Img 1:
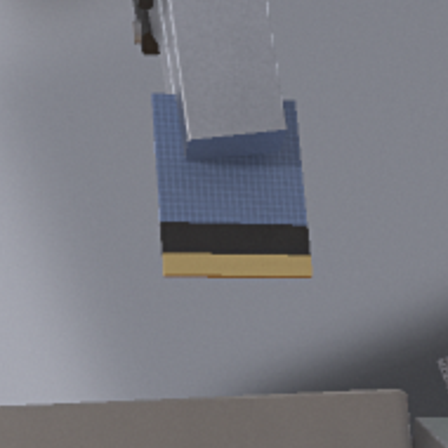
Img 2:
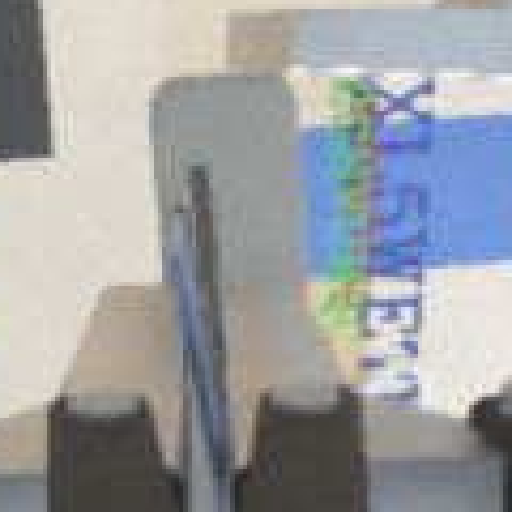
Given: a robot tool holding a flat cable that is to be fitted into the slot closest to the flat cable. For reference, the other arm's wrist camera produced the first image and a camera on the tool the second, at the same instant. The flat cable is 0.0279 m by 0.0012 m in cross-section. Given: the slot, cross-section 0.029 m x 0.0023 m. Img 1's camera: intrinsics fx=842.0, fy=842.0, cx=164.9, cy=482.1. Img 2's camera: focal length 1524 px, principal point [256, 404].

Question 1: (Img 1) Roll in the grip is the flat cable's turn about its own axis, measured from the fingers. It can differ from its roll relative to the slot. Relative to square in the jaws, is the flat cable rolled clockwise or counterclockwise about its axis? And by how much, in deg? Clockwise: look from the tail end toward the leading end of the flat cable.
8 degrees counterclockwise
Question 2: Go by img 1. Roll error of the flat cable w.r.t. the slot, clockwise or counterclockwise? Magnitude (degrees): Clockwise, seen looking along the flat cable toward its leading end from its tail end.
6 degrees counterclockwise
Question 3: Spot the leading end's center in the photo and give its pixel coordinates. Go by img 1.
[239, 276]
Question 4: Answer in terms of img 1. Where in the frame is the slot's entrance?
[252, 411]
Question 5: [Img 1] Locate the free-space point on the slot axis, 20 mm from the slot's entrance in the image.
[243, 302]
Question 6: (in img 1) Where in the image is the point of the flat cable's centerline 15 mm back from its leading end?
[232, 199]
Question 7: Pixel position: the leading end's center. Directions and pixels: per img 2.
[204, 327]
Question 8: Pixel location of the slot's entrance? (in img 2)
[208, 282]
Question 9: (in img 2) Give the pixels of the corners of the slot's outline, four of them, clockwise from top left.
[189, 165], [208, 164], [226, 395], [207, 396]
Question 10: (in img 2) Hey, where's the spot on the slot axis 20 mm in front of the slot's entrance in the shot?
[208, 315]
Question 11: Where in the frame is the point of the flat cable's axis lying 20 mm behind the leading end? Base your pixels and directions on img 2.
[204, 371]
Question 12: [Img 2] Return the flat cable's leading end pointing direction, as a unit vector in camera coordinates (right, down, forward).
[-0.03, -0.26, 0.97]
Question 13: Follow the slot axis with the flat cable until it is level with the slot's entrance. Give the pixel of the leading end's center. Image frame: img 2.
[205, 285]
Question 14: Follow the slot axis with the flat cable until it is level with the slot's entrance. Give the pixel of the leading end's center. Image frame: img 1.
[250, 411]
